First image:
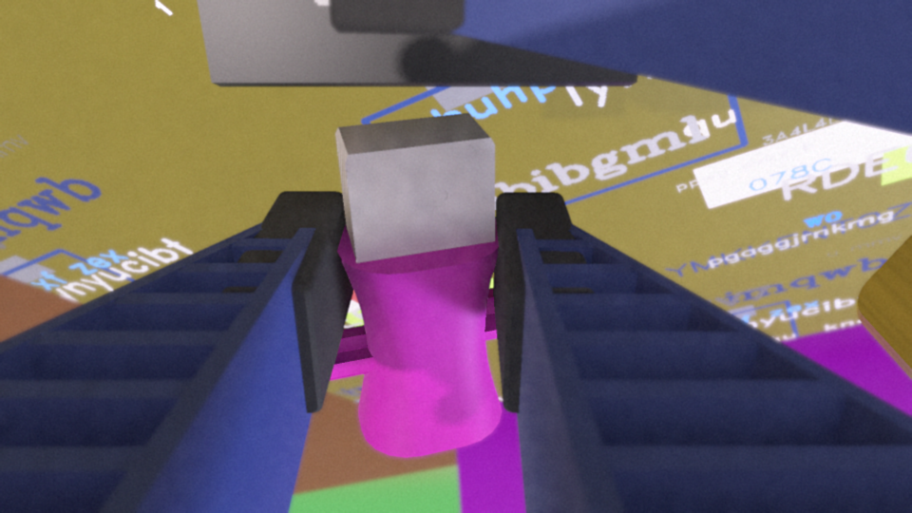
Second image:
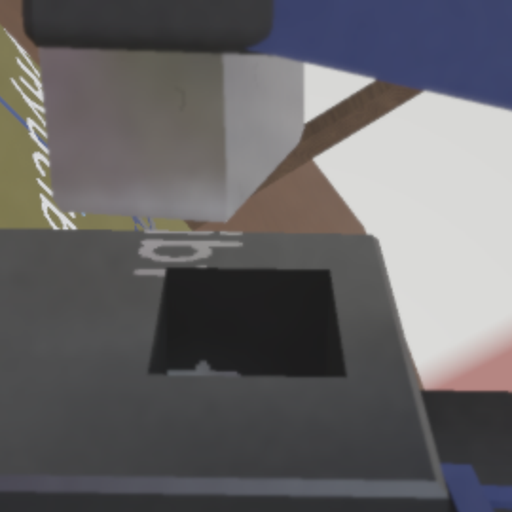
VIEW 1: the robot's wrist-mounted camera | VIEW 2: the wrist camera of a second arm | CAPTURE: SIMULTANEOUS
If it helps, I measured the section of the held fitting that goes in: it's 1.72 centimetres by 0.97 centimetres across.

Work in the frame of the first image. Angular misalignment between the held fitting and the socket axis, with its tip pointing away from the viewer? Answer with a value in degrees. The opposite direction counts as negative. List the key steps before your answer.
Tip at (412, 132)
30 mm back along its center line: (425, 336)
If it were straight, that would be at (420, 341)
The difference has a component of 4.5 px away from the viewer
At about 4.21 px/mm, that's 4.5 / 4.21 = 1.1 mm
Its rear end leans asin(1.1 / 30) = 2° that way, so its tip points toward the viewer
Final answer: -2
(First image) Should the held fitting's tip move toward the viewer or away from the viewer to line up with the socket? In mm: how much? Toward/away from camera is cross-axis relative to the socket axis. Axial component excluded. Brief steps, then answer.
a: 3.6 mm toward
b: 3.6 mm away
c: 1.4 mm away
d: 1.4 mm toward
The first image: tip at (412, 132), socket at (409, 65)
The second image: tip at (188, 174), socket at (247, 316)
Let g be the gap along the axis, d the offset away from the first image's camera, and s the offset to the right in the first image
s ≈ 0.0 mm
In the first image it looks 7.6 mm out along the axis: 0.98 g - 0.22 d = 7.6
In the second image it looks -3.6 mm across the axis (right is positive): -1.0 d - 0.07 s = -3.6
Solving: g = 8.6 mm, d = 3.6 mm
Final answer: a
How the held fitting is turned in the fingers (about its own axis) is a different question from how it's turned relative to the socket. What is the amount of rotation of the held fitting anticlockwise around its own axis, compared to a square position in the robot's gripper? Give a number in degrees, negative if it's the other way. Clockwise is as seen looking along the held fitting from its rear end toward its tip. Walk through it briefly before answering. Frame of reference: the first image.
Across its tip, its midline runs from (342, 140) to (479, 124)
Square in the fingers, that would run from (343, 133) to (482, 130)
So it's rolled about 15° clockwise
Final answer: -15
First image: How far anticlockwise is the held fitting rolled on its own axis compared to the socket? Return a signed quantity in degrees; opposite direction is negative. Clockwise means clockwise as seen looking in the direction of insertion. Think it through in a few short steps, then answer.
Across its tip, its midline runs from (342, 140) to (479, 124)
Matched to the socket, that would run from (343, 133) to (482, 130)
So it's rolled about 15° clockwise
Final answer: -15
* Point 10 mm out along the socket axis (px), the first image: (413, 154)
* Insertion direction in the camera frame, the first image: [0.00, -0.88, -0.47]
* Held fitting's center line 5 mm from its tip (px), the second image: (185, 86)
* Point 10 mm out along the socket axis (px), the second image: (250, 152)
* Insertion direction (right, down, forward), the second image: [-0.02, 0.88, 0.47]
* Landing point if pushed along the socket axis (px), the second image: (189, 314)
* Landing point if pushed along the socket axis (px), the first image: (409, 57)
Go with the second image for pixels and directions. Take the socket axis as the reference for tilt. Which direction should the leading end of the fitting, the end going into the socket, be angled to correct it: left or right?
left
